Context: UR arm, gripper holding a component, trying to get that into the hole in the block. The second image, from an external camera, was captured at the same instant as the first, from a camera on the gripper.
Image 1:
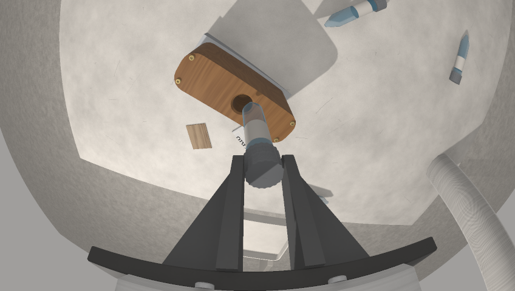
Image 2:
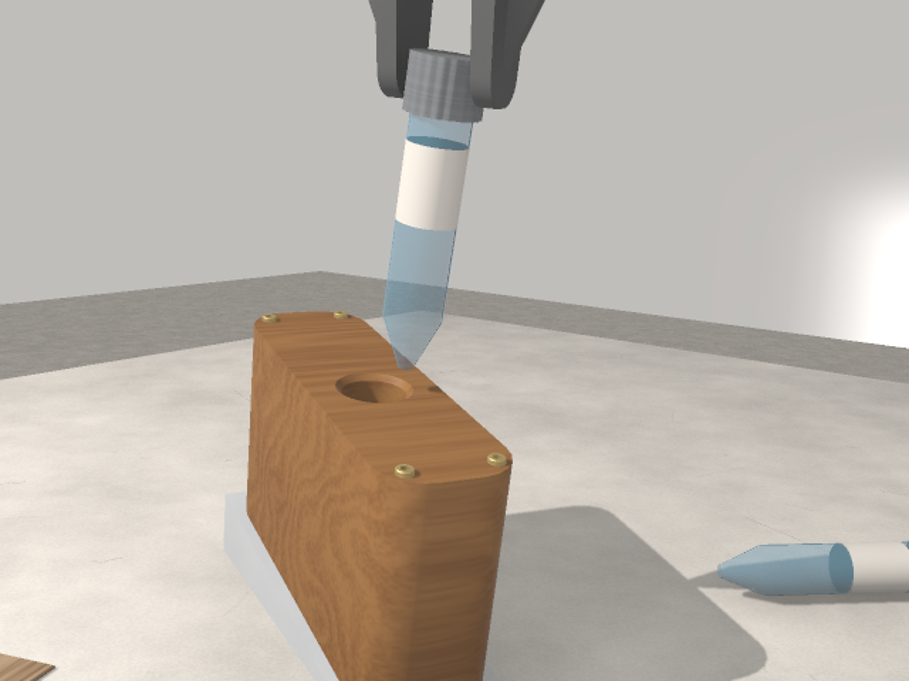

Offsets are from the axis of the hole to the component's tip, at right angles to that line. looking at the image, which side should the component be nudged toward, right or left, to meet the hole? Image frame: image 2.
left

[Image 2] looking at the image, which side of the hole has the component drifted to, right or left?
right

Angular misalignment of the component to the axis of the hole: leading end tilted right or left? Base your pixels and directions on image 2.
Left

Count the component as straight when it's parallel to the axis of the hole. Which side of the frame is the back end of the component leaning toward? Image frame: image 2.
Right

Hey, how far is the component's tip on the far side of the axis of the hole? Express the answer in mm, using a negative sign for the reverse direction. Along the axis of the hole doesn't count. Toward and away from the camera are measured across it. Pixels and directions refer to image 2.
-0.4

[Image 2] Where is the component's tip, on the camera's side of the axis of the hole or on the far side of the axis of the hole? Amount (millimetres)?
0.4 mm to the camera's side

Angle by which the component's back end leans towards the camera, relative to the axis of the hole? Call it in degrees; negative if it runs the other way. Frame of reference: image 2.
1
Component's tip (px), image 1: (251, 104)
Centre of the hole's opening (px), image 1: (242, 104)
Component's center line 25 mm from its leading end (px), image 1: (254, 120)
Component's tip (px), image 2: (405, 367)
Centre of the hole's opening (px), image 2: (374, 387)
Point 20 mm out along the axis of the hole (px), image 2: (381, 308)
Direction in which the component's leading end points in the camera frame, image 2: [-0.15, 0.93, 0.34]
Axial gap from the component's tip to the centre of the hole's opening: 6.0 mm
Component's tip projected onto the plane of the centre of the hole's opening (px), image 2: (403, 390)
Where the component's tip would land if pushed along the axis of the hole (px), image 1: (250, 100)

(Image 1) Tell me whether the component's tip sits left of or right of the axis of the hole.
Right

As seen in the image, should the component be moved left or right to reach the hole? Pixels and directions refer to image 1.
Left

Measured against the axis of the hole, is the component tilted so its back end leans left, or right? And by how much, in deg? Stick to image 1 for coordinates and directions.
3° right

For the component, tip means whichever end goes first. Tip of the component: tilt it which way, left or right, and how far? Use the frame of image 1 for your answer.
3° to the right
